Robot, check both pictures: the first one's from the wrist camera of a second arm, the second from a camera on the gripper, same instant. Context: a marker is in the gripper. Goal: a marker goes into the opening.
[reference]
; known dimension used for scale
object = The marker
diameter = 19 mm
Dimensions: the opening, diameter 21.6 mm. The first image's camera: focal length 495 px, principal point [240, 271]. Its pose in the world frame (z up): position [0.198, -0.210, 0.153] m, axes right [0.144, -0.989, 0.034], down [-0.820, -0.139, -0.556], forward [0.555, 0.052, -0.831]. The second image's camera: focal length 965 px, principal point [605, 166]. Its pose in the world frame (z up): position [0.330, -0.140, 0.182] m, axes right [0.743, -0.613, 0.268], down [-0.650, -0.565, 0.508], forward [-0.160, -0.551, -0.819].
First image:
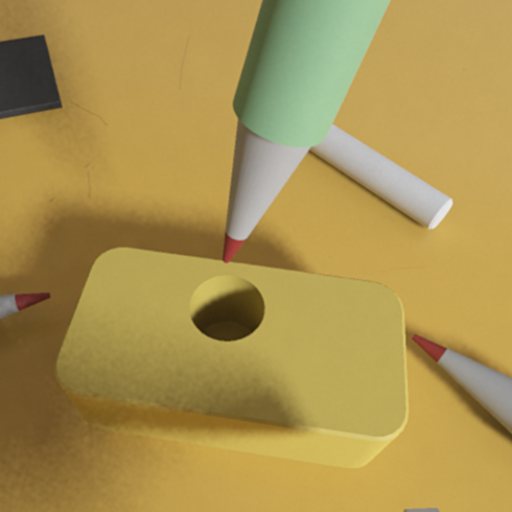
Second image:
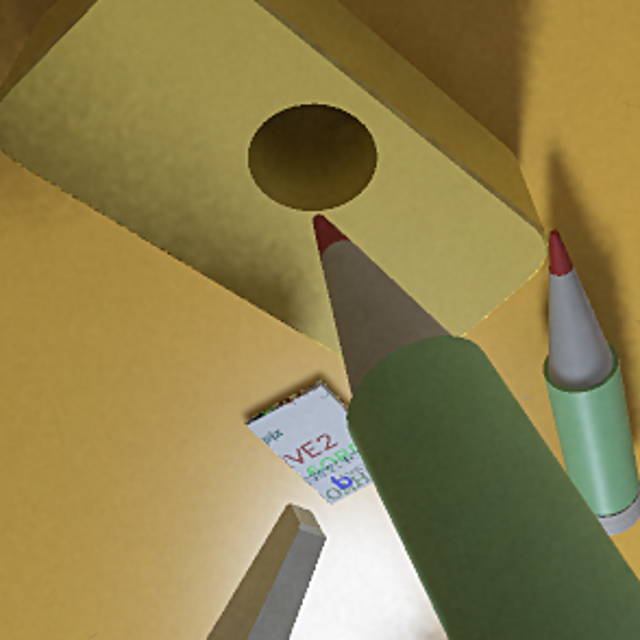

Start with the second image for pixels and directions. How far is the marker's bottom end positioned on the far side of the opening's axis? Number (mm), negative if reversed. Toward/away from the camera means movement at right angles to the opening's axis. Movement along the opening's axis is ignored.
-1.5

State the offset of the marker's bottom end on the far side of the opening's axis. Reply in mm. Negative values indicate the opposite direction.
-1.5

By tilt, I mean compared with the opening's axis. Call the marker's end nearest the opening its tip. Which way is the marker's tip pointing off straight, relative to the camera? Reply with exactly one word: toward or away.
toward

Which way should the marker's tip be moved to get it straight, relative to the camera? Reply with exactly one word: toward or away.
away

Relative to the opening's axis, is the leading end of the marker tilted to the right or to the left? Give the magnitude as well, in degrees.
16° left
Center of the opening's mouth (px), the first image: [227, 307]
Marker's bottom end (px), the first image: [225, 260]
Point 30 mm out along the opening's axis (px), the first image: [228, 243]
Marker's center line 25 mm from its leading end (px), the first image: [255, 183]
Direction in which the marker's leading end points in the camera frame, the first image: [-0.27, 0.64, 0.71]
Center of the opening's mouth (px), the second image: [313, 159]
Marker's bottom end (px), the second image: [318, 219]
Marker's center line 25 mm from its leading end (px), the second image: [374, 316]
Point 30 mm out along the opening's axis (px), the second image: [317, 260]
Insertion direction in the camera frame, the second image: [-0.27, -0.51, 0.82]
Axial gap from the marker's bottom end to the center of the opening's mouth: 21.1 mm
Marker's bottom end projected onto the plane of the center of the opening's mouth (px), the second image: [315, 151]
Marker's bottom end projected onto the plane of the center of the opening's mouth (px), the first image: [225, 302]

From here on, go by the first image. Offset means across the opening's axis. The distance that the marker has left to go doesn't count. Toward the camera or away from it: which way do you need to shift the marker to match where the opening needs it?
Toward
